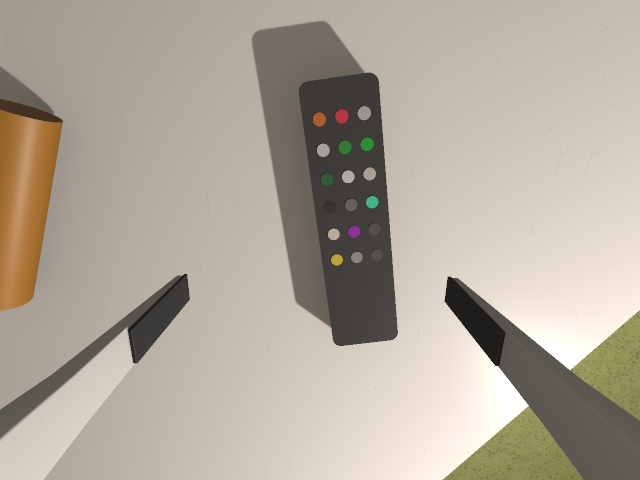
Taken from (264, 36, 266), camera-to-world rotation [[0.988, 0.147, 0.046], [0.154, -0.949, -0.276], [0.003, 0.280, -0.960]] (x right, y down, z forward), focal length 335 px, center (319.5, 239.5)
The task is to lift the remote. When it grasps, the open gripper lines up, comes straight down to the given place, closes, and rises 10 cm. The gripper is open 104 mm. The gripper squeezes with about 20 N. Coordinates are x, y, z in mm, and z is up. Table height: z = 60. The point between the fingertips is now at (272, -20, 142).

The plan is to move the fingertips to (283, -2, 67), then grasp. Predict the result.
It's held firmly, and lifts cleanly.

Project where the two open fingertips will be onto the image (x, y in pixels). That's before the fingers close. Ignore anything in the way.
(254, 211) and (425, 213)

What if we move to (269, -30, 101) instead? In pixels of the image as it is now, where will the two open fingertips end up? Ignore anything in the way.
(210, 272) and (407, 273)

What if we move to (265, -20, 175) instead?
(126, 329) and (464, 331)
